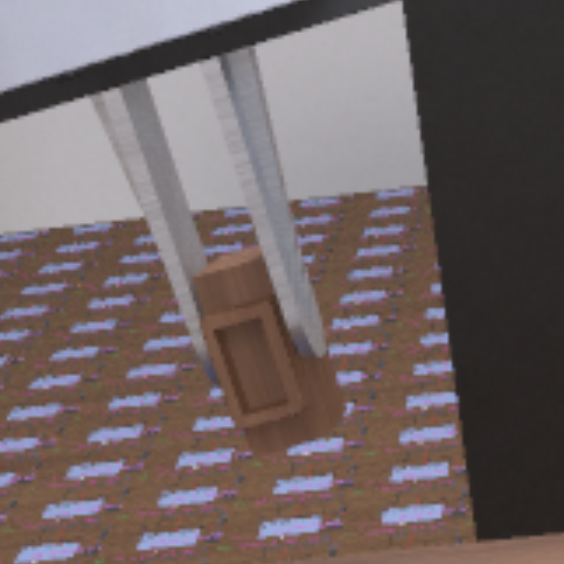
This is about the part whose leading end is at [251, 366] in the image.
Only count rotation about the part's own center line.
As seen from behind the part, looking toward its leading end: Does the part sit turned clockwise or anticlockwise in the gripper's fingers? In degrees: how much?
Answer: 0 degrees
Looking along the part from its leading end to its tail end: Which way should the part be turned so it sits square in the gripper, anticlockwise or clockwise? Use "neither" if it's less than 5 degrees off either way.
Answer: neither
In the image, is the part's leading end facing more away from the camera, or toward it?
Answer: Toward
